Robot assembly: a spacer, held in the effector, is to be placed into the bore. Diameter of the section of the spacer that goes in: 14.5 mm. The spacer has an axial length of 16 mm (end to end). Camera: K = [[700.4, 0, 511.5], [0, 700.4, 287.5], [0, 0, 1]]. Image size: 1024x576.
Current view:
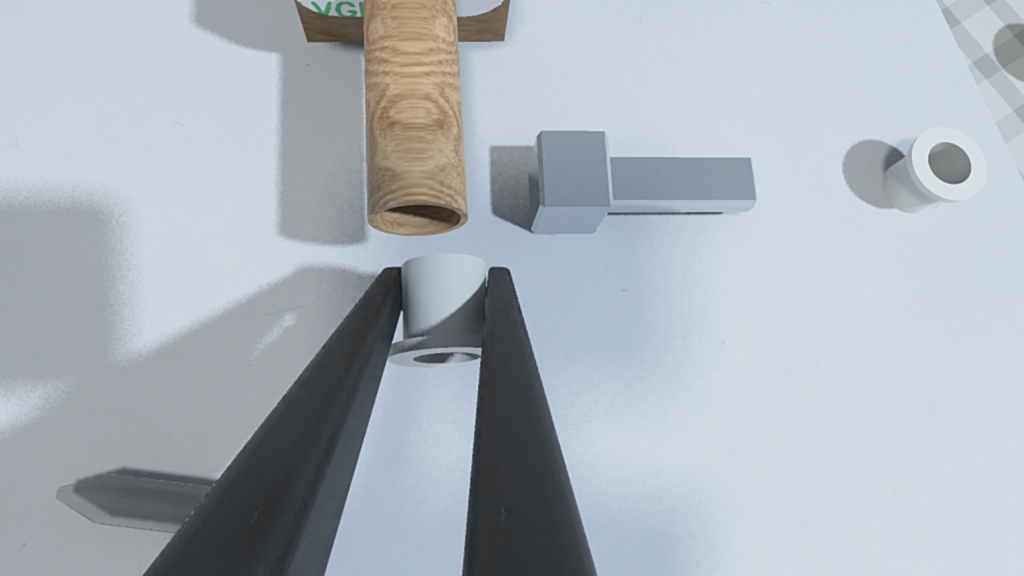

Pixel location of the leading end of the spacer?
(443, 266)
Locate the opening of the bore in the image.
(418, 220)
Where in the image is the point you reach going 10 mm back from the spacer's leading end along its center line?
(445, 322)
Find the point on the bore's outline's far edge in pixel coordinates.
(419, 234)
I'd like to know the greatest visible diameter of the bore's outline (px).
87
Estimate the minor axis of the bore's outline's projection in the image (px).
29
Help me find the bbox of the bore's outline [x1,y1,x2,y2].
[374, 204, 460, 234]
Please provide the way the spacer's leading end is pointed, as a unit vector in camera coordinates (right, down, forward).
[-0.06, -0.96, 0.26]
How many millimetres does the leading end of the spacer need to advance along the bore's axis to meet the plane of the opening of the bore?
10 mm
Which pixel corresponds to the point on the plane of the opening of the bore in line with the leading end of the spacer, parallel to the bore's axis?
(441, 211)
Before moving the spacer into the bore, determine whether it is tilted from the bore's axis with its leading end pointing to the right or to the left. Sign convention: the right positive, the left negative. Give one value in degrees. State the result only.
+0.7
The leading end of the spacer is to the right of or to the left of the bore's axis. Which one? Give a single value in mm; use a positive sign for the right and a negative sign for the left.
+4
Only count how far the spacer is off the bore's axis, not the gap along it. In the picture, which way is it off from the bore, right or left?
right
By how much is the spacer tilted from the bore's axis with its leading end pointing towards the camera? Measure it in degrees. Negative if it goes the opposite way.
-0.7
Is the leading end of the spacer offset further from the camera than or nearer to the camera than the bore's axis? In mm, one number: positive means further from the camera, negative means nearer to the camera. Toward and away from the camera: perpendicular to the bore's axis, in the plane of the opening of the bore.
-4
